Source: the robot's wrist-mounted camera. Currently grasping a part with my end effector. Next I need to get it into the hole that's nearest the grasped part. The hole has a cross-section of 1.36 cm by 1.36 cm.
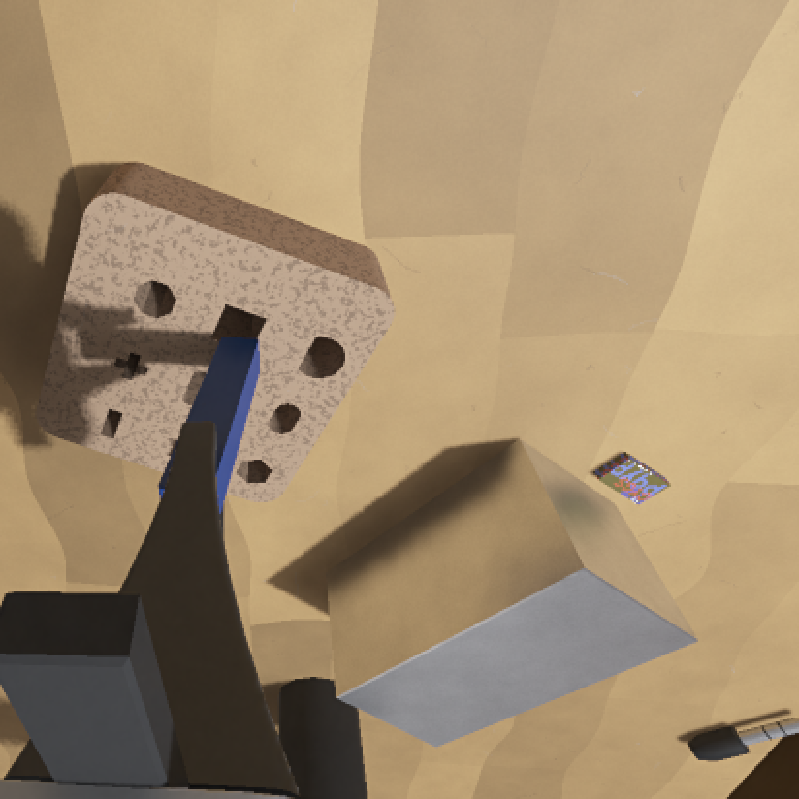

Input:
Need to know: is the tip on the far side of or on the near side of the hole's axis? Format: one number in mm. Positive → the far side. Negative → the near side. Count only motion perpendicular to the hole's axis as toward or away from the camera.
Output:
8.3
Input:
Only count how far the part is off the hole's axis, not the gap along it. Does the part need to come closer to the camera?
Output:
Yes.
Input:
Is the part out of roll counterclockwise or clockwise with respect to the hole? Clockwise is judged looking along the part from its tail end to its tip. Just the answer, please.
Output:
counterclockwise
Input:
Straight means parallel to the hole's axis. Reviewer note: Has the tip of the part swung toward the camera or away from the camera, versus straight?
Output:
The tip has swung 4° away from the camera.
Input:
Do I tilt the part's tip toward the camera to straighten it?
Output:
Yes.
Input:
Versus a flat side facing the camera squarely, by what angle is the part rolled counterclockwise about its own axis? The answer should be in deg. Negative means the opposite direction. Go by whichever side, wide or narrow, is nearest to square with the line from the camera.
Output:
20
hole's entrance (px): (238, 329)
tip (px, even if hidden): (241, 353)
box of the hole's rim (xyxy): [210, 304, 266, 352]
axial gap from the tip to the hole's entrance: 1.3 mm
